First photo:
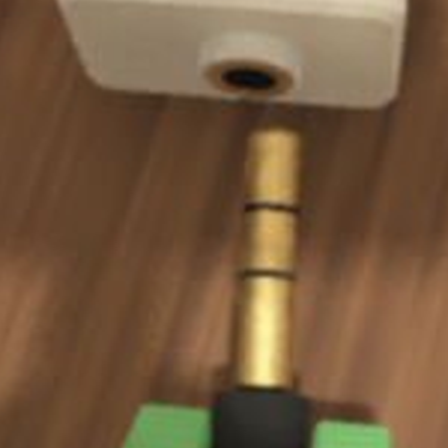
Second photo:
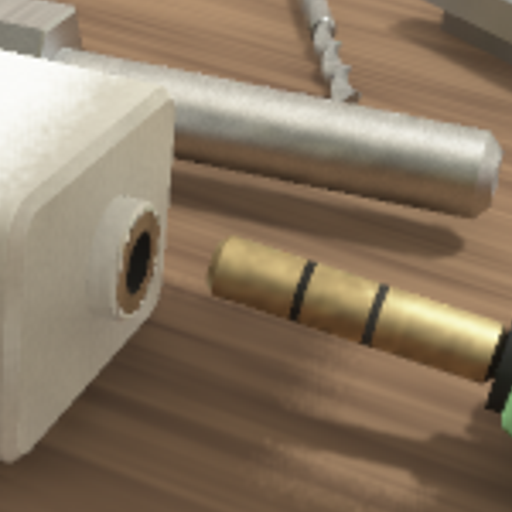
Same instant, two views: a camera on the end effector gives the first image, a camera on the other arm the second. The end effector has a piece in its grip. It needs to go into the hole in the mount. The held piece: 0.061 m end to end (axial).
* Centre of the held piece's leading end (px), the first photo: [274, 132]
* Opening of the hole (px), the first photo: [249, 79]
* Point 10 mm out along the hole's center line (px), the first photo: [239, 158]
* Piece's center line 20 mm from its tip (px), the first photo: [266, 305]
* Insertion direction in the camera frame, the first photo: [0.11, -0.93, 0.36]
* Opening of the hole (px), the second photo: [138, 263]
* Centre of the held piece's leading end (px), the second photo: [213, 262]
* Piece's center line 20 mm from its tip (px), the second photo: [404, 325]
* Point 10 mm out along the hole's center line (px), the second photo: [234, 286]
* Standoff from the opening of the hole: 6.5 mm
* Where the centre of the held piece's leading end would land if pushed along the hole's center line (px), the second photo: [152, 247]
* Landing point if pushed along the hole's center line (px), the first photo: [280, 81]
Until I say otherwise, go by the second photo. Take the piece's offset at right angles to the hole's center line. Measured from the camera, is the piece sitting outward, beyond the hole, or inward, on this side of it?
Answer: Outward
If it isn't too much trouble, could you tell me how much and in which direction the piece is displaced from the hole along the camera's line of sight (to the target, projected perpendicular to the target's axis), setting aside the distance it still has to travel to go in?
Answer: 3.2 mm away from the camera
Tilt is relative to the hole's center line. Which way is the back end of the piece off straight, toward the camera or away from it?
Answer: Away from the camera, by 5°.
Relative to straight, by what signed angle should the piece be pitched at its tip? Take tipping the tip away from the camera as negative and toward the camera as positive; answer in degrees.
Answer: -5°
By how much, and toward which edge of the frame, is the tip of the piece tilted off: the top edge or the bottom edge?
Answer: 5° toward the top edge
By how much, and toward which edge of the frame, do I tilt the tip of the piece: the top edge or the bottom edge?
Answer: 5° toward the bottom edge
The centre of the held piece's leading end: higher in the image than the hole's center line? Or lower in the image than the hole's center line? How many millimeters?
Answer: 1.8 mm higher
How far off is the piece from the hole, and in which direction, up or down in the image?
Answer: 1.8 mm up
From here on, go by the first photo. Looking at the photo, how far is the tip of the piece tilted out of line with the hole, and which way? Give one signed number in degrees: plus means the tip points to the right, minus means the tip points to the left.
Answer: -3°
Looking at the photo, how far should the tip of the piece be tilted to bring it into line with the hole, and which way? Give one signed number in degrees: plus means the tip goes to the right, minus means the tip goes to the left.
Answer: 3°
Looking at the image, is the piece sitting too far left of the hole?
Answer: No
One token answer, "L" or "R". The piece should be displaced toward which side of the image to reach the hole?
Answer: L
